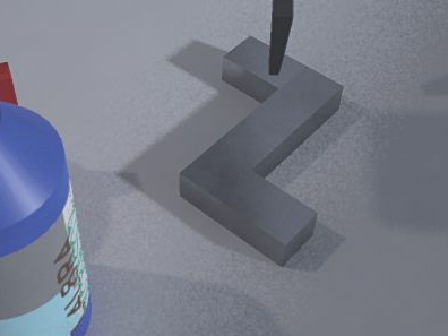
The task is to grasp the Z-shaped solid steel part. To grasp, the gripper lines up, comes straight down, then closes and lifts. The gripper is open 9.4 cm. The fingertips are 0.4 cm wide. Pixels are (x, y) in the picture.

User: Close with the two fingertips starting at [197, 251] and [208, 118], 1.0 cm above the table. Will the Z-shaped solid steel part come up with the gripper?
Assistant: No
